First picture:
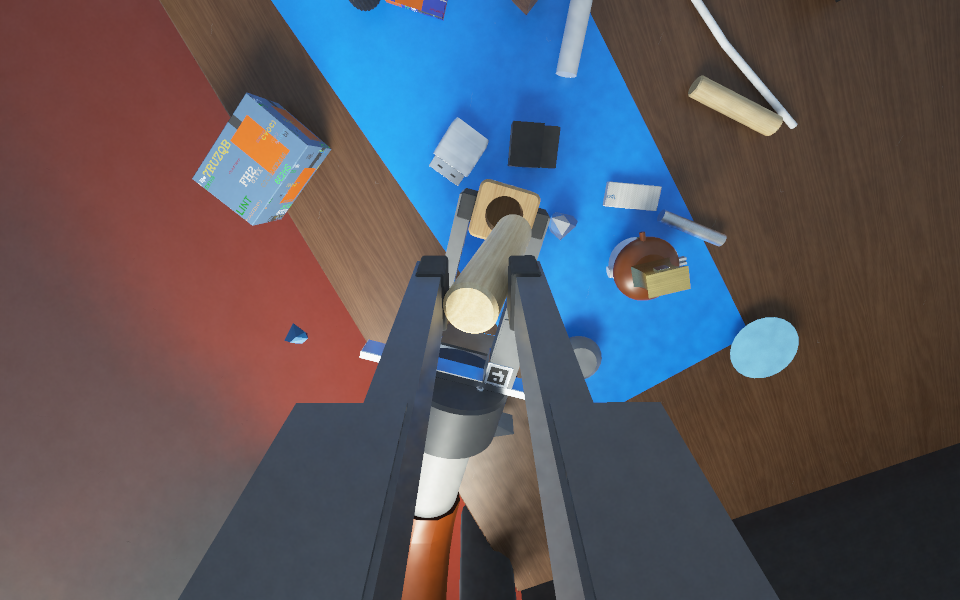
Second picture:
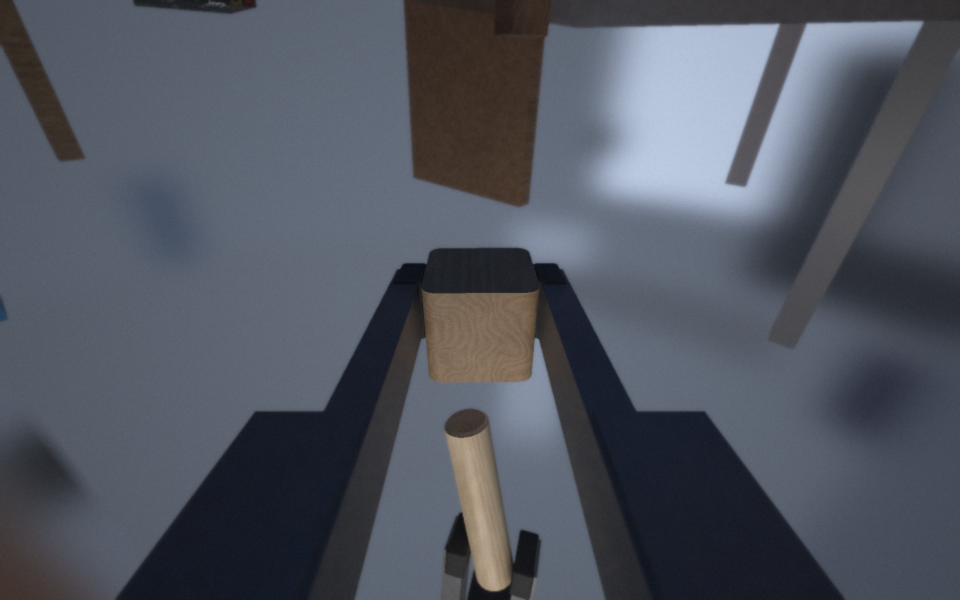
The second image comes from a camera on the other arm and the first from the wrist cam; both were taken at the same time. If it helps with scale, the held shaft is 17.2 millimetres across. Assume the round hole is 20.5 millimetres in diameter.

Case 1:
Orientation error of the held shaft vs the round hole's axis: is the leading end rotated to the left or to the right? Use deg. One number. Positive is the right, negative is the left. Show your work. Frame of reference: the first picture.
Leading end at x=513, y=231
50 mm back along its center line: x=491, y=271
If it were straight, that would be at x=520, y=250
The difference has a component of 28.1 px to the left
At about 2.81 px/mm, that's 28.1 / 2.81 = 10.0 mm
Its tail end leans asin(10.0 / 50) = 12° that way, so its leading end points to the right
Answer: 12
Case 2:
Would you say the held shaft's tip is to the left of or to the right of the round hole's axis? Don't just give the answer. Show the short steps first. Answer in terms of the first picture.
Leading end at x=513, y=231, round hole at x=504, y=215
Gap along the axis ≈ 28.5 mm
Pushed straight in, it lands at x=511, y=224
Its miss has a component of 7.4 px to the right
Scale that way ≈ 1.86 px/mm
Offset = 7.4 / 1.86 = 4.0 mm
Answer: right
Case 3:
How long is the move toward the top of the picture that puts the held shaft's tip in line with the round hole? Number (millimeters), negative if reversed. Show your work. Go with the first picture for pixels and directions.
Leading end at x=513, y=231, round hole at x=504, y=215
Gap along the axis ≈ 28.5 mm
Pushed straight in, it lands at x=511, y=224
Its miss has a component of 9.1 px toward the bottom of the picture
Scale that way ≈ 1.89 px/mm
Offset = 9.1 / 1.89 = 4.8 mm
Answer: 4.8
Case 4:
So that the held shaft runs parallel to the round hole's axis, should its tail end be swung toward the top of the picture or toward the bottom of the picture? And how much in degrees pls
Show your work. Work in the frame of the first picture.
Leading end at x=513, y=231
50 mm back along its center line: x=491, y=271
If it were straight, that would be at x=520, y=250
The difference has a component of 21.9 px toward the bottom of the picture
At about 2.76 px/mm, that's 21.9 / 2.76 = 7.9 mm
Its tail end leans asin(7.9 / 50) = 9° that way, so its leading end points toward the top of the picture
Answer: 9 degrees up
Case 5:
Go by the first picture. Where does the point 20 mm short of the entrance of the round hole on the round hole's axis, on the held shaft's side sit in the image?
x=505, y=219
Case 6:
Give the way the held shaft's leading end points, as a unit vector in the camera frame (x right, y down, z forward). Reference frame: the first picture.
[0.24, -0.44, 0.87]
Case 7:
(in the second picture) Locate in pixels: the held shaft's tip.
x=466, y=420
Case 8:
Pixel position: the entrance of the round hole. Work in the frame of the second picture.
x=479, y=354
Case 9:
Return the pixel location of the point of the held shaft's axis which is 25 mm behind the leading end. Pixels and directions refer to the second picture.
x=476, y=472
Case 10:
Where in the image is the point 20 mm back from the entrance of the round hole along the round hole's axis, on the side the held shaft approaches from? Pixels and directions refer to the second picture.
x=479, y=396
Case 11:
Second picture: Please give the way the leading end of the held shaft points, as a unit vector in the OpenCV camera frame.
[-0.15, -0.94, -0.32]
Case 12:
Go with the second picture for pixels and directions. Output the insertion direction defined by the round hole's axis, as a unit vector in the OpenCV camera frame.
[0.00, -0.86, -0.51]
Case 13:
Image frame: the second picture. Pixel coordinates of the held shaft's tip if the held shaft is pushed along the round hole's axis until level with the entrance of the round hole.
x=464, y=361
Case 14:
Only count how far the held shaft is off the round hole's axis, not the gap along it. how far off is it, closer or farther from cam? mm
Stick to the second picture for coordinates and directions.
closer, 3.5 mm
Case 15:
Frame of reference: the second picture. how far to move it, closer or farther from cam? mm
farther, 3.5 mm
